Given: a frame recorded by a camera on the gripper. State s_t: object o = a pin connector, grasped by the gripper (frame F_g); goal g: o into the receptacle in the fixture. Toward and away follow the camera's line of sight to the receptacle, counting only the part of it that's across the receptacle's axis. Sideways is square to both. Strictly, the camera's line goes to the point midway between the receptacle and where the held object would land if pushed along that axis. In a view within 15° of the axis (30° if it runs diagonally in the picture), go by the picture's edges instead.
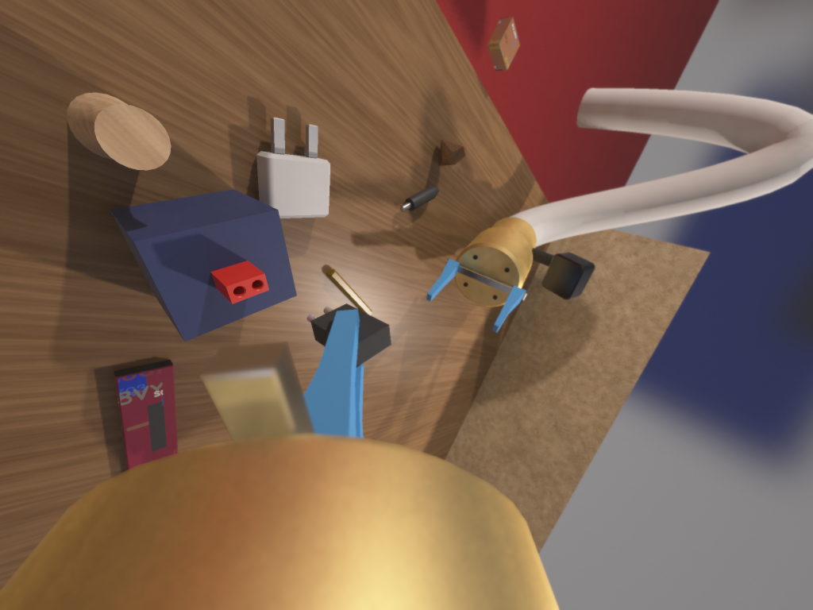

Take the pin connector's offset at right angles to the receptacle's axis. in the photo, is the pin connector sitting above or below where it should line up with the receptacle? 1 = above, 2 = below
1

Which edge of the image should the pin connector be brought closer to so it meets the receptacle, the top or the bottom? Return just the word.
bottom

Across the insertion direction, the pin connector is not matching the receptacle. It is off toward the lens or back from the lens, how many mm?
Back from the lens, 12 mm.

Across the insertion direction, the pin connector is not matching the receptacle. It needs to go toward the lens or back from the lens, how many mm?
Toward the lens, 12 mm.

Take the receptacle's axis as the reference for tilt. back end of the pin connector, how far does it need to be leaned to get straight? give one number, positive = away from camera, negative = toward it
+4.7°

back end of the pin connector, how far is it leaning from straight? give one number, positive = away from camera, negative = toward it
-4.7°

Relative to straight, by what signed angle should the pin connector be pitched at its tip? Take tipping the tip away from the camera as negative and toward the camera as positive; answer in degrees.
+4.7°

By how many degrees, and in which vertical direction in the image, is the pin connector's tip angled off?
3.8° down

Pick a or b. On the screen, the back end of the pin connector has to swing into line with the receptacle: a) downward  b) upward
a

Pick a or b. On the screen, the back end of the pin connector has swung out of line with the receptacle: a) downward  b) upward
b
